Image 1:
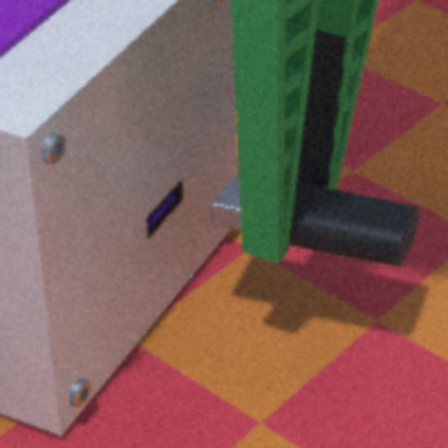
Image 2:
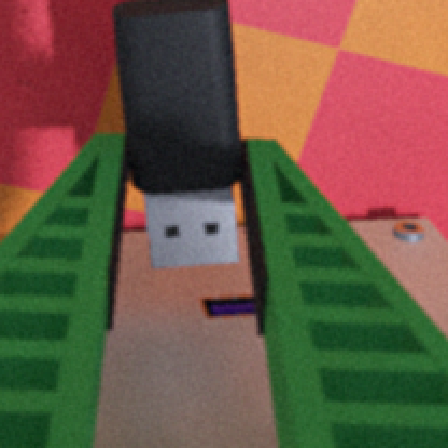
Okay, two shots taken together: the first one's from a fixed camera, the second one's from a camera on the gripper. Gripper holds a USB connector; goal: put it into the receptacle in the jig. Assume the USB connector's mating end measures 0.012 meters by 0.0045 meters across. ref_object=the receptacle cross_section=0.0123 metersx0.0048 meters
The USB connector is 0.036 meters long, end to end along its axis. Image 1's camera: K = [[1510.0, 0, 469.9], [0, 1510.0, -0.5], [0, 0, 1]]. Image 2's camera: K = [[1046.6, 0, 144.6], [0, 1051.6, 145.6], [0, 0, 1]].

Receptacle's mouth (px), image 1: (164, 208)
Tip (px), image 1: (222, 199)
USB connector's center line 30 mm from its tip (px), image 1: (375, 229)
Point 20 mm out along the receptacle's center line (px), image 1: (261, 238)
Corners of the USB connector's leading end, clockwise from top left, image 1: (234, 174), (233, 195), (210, 224), (210, 203)
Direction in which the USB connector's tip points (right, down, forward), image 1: [-0.97, -0.16, 0.17]
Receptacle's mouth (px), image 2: (247, 305)
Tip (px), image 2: (195, 257)
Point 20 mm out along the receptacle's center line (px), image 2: (257, 177)
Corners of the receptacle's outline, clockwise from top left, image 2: (201, 299), (284, 294), (293, 312), (208, 317)
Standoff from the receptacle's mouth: 7.7 mm
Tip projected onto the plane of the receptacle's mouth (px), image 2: (192, 305)
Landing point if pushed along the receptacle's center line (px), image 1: (186, 188)
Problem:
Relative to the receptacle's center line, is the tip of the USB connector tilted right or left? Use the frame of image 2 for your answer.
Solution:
Right
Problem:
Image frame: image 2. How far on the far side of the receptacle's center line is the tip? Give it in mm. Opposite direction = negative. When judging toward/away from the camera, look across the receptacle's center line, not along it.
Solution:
-1.1
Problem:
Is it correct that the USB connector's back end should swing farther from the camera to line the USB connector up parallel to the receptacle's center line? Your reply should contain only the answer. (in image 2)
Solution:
Yes
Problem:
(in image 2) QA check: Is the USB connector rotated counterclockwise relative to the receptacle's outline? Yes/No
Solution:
No
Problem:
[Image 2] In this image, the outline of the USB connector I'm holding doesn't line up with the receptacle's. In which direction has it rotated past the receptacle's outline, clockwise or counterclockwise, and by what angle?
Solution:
Clockwise, 11°.
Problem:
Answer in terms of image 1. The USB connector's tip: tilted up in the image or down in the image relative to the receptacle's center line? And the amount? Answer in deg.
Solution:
Down, 6 degrees
